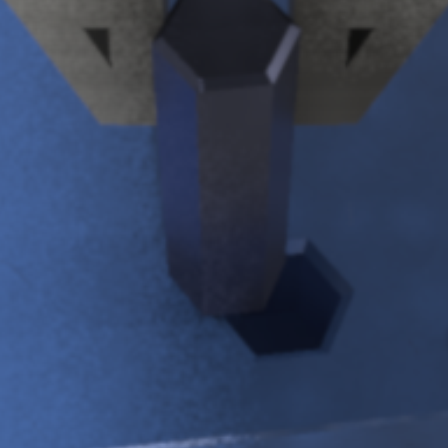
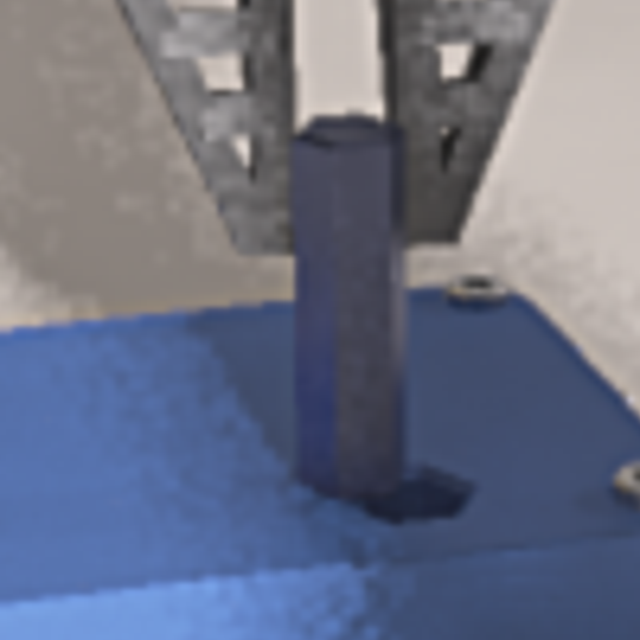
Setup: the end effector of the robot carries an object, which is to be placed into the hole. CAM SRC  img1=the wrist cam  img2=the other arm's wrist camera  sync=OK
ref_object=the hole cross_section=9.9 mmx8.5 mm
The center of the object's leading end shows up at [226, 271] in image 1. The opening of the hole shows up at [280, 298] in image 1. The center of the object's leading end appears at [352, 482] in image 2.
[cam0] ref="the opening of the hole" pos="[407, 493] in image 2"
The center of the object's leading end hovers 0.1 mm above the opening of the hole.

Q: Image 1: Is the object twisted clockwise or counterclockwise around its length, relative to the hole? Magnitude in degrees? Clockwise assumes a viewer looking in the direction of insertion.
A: 0°
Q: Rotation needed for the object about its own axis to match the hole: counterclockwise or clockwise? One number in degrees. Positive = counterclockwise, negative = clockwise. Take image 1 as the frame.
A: 0
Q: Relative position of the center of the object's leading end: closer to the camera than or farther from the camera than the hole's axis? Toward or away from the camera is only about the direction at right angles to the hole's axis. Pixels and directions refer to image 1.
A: farther
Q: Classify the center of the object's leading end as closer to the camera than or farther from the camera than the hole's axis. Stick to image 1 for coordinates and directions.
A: farther
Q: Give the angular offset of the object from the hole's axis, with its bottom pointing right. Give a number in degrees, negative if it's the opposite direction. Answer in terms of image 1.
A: 0
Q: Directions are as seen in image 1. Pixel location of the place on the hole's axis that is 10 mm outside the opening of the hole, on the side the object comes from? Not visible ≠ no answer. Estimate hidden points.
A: [284, 233]
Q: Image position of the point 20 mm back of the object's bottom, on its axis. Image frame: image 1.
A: [226, 126]
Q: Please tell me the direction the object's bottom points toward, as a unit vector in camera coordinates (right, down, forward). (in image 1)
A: [0.00, 0.56, 0.83]
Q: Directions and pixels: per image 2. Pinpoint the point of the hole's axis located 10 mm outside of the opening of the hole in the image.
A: [407, 377]
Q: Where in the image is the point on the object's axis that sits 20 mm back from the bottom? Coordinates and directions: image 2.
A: [349, 249]
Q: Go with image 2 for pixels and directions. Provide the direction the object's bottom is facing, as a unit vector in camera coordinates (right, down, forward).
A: [0.03, 0.97, 0.26]
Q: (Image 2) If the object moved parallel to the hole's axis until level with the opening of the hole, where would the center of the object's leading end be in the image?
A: [352, 484]
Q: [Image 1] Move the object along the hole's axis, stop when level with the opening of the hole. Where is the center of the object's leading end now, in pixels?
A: [226, 272]
